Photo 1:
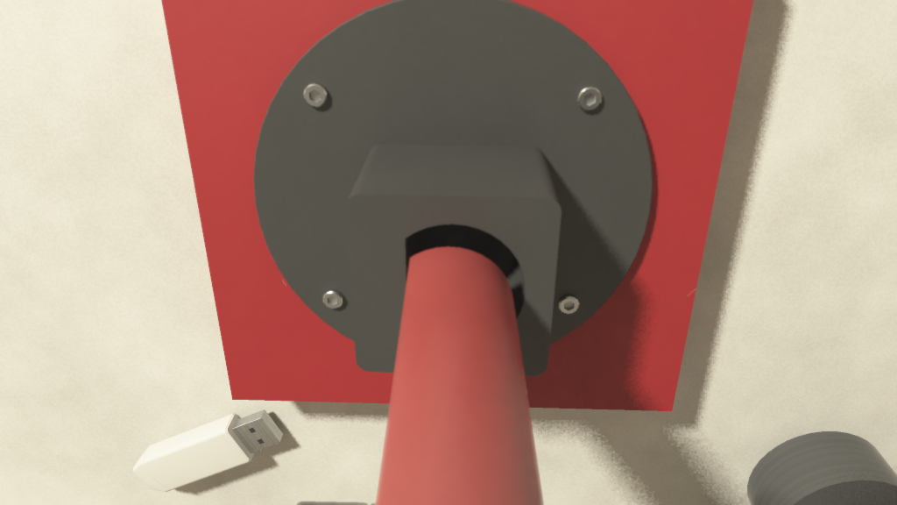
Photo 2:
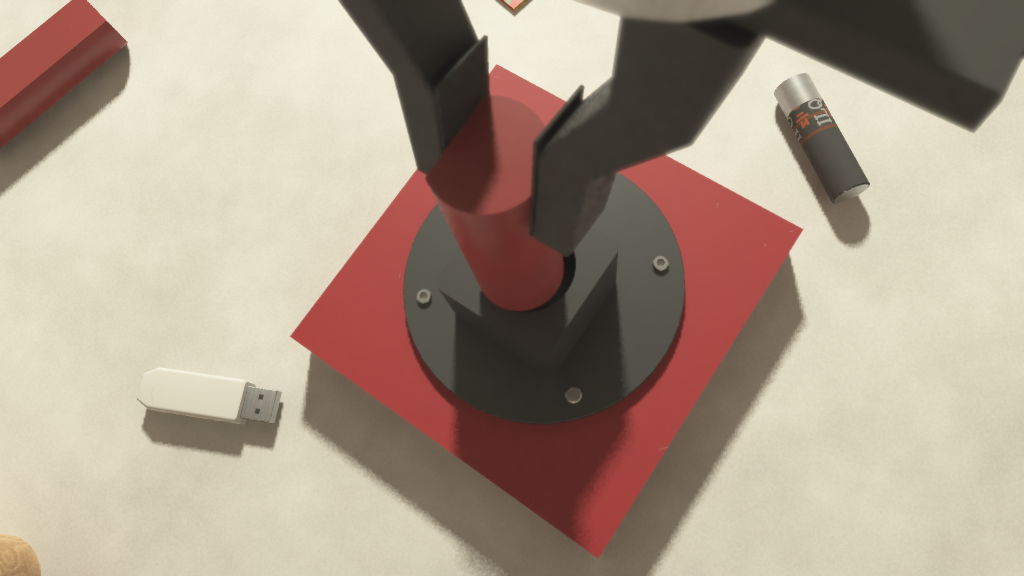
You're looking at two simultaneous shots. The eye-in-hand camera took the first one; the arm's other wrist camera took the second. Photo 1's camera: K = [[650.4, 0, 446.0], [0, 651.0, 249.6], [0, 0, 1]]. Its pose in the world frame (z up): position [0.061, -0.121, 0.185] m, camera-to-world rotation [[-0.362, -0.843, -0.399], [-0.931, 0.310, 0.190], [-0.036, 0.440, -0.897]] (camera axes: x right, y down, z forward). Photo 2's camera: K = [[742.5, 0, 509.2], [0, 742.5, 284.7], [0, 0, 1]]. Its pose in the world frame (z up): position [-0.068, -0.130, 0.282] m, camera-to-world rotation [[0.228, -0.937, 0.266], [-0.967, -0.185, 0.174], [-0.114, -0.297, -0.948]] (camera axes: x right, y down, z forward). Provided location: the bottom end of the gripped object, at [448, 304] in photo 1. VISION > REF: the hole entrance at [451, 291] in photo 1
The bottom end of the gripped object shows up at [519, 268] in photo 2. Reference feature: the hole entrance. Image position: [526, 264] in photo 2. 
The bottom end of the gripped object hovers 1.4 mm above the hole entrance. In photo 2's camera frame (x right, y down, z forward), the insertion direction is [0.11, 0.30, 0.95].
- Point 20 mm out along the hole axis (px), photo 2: [519, 241]

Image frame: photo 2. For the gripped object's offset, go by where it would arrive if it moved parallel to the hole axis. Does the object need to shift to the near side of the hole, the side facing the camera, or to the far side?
far
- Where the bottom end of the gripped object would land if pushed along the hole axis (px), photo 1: [448, 301]

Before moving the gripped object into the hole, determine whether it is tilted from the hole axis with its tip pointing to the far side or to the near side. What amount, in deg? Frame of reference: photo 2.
Far side, 1 degree
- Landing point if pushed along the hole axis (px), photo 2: [520, 269]

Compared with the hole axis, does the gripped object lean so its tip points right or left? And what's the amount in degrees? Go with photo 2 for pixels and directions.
0 degrees
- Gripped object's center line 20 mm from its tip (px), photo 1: [447, 363]
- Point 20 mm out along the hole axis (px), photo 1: [448, 346]

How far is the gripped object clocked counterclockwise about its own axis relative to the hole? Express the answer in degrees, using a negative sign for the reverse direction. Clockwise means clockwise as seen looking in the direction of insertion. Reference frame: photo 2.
1
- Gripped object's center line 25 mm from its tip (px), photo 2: [511, 240]

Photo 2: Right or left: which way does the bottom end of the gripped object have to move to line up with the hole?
Right

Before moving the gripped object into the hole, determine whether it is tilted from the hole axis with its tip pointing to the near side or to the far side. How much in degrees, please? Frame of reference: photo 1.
Near side, 1 degree
